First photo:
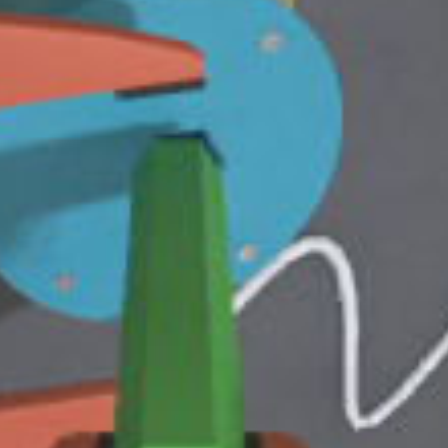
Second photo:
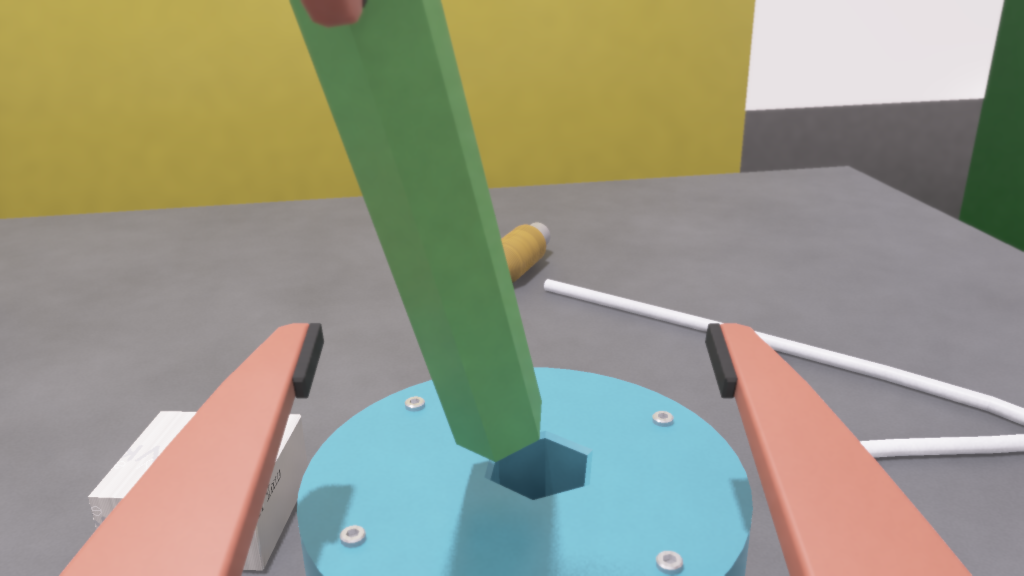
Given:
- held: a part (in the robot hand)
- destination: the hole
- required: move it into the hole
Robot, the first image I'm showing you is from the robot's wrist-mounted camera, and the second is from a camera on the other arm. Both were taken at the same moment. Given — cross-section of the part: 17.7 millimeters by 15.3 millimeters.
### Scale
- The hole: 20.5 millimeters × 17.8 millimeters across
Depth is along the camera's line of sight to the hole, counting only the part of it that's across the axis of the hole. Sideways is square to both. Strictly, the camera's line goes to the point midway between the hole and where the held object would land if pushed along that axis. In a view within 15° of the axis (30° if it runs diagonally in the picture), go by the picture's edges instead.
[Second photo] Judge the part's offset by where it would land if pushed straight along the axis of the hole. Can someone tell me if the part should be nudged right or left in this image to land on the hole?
It should be nudged right.

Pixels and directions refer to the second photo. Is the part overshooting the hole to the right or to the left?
left

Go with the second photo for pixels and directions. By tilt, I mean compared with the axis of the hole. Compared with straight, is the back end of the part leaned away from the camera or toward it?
Toward the camera

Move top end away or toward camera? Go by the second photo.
away

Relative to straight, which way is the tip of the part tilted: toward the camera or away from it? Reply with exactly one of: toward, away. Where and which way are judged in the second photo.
away

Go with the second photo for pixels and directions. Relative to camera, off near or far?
Near

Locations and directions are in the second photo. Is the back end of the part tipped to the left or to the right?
left

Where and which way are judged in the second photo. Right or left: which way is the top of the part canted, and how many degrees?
Left, 10 degrees

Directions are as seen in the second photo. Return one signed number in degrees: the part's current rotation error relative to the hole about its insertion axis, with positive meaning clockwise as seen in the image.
-2

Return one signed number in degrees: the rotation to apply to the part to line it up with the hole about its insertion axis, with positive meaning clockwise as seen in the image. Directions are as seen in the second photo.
2
